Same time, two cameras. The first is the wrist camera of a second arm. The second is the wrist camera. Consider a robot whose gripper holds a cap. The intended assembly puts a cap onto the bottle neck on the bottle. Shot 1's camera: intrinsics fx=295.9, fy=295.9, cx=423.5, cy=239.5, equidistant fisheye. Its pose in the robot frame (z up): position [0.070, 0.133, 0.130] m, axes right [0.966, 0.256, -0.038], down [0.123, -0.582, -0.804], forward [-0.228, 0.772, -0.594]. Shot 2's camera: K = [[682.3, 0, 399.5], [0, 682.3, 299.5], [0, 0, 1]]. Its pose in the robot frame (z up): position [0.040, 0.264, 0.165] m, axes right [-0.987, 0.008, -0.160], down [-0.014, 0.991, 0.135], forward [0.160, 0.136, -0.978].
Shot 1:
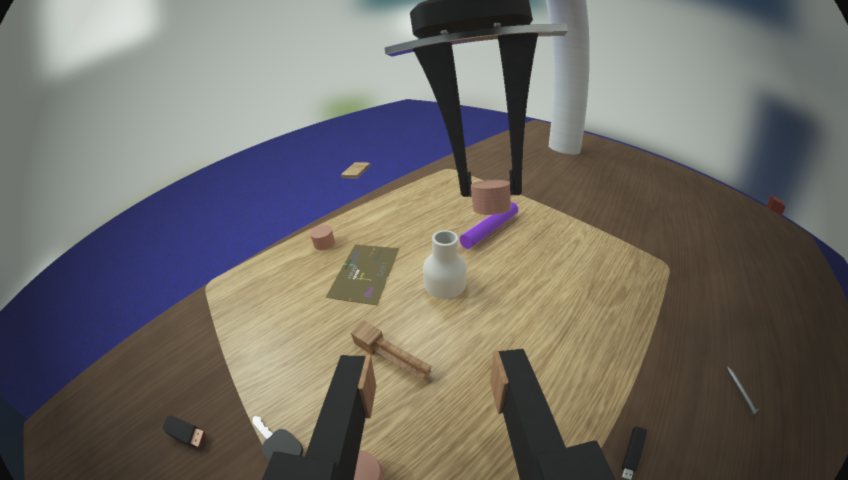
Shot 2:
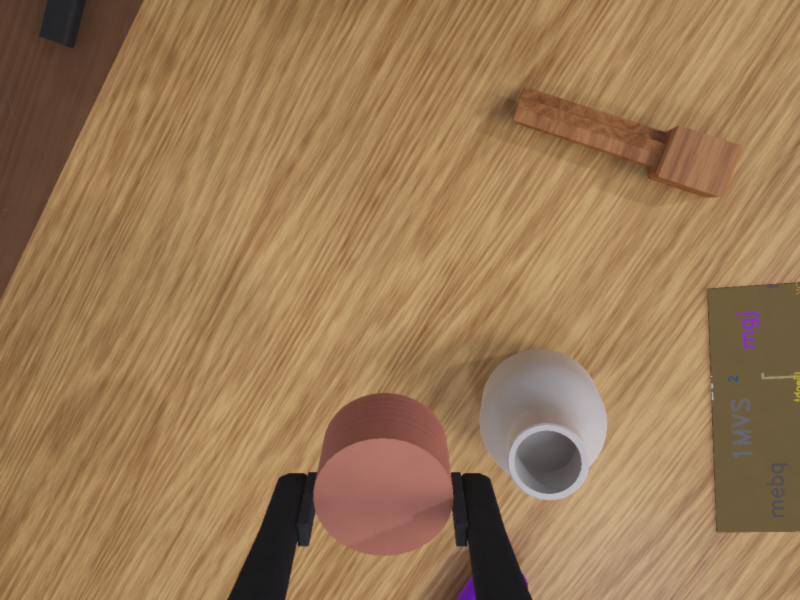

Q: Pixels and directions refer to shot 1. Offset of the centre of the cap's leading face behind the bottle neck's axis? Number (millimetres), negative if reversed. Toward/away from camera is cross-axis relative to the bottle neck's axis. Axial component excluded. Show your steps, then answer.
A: Shot 1: leading end at (492, 209), bottle neck at (445, 237)
Shot 2: leading end at (385, 447), bottle neck at (547, 462)
Let g be the gap along the axis, d the offset away from shot 1's camera, and s the offset to the right in shot 1
s ≈ 35.2 mm
In shot 1 it looks 20.3 mm out along the axis: 0.81 g + 0.59 d - 0.05 s = 20.3
In shot 2 it looks -6.4 mm out along the axis: 0.36 g + 0.93 d - 0.04 s = -6.4
Solving: g = 43.4 mm, d = -22.2 mm
=> -22.2
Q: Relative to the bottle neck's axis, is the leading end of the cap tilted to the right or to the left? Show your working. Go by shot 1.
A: Leading end at (492, 209)
10 mm back along its center line: (491, 195)
If it were straight, that would be at (493, 196)
The difference has a component of 1.8 px to the left
At about 1.42 px/mm, that's 1.8 / 1.42 = 1.3 mm
Its rear end leans asin(1.3 / 10) = 7° that way, so its leading end points to the right
=> right
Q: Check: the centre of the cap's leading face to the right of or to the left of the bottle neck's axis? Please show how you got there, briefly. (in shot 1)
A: Leading end at (492, 209), bottle neck at (445, 237)
Gap along the axis ≈ 43.4 mm
Pushed straight on, it lands at (486, 256)
Its miss has a component of 42.6 px to the right
Scale that way ≈ 1.21 px/mm
Offset = 42.6 / 1.21 = 35.2 mm
=> right
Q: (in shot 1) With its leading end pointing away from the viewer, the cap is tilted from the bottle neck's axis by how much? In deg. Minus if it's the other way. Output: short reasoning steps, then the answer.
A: Leading end at (492, 209)
10 mm back along its center line: (491, 195)
If it were straight, that would be at (493, 196)
The difference has a component of 1.6 px away from the viewer
At about 0.67 px/mm, that's 1.6 / 0.67 = 2.4 mm
Its rear end leans asin(2.4 / 10) = 14° that way, so its leading end points toward the viewer
=> -14
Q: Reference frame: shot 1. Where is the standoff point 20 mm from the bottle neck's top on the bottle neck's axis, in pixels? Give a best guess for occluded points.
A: (445, 217)
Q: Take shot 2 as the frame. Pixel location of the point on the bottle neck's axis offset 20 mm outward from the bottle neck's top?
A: (551, 492)
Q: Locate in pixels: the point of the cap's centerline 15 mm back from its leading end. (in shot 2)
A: (383, 488)
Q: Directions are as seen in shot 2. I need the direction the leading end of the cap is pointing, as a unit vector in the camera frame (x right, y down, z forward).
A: [0.00, -0.35, 0.94]
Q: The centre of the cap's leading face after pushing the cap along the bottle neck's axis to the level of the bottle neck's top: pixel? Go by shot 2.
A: (413, 394)
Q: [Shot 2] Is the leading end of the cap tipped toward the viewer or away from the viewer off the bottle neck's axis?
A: toward
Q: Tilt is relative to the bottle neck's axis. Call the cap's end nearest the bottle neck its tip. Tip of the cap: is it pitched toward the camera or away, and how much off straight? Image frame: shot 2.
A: Toward, 11°
